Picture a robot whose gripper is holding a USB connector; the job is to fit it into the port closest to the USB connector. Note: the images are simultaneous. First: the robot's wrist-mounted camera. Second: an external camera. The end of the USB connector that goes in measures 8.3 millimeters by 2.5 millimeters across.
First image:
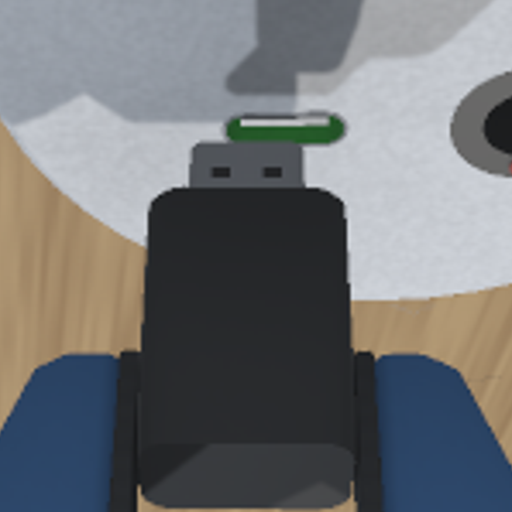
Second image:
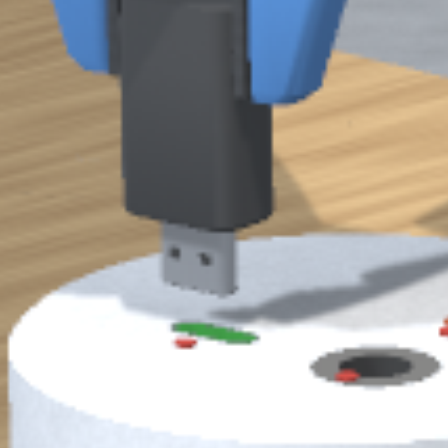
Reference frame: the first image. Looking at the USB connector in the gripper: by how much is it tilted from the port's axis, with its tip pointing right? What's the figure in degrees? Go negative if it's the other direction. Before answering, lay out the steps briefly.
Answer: Tip at (247, 150)
20 mm back along its center line: (246, 372)
If it were straight, that would be at (246, 372)
The difference has a component of 0.0 px left
At about 15.47 px/mm, that's 0.0 / 15.47 = 0.0 mm
Its rear end leans asin(0.0 / 20) = 0° that way
Answer: 0

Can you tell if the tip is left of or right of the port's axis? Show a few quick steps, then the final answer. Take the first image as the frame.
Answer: Tip at (247, 150), port at (285, 129)
Gap along the axis ≈ 3.5 mm
Pushed straight in, it lands at (247, 116)
Its miss has a component of 37.7 px left
Scale that way ≈ 13.36 px/mm
Offset = 37.7 / 13.36 = 2.8 mm
Answer: left

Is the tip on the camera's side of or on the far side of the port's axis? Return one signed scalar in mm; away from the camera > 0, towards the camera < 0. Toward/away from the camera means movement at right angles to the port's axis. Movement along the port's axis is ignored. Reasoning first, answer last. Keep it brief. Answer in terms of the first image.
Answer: The first image: tip at (247, 150), port at (285, 129)
The second image: tip at (199, 287), port at (214, 332)
Let g be the gap along the axis, d the offset away from the first image's camera, and s the offset to the right in the first image
s ≈ -2.8 mm
In the first image it looks 1.5 mm out along the axis: 0.71 g + 0.7 d + 0.01 s = 1.5
In the second image it looks 4.2 mm out along the axis: 0.95 g - 0.23 d - 0.19 s = 4.2
Solving: g = 3.5 mm, d = -1.4 mm
Answer: -1.4

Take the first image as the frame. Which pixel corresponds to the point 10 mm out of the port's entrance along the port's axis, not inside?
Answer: (287, 229)

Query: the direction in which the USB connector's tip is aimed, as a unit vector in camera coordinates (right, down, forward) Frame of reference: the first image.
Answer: [0.01, -0.77, 0.64]

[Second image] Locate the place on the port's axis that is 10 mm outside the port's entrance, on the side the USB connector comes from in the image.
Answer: (212, 228)

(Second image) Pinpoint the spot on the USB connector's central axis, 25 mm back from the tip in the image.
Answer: (194, 26)

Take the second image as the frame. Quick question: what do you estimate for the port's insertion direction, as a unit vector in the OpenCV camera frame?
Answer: [0.01, 0.99, 0.17]

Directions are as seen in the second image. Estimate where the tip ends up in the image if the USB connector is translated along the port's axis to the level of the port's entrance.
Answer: (200, 323)
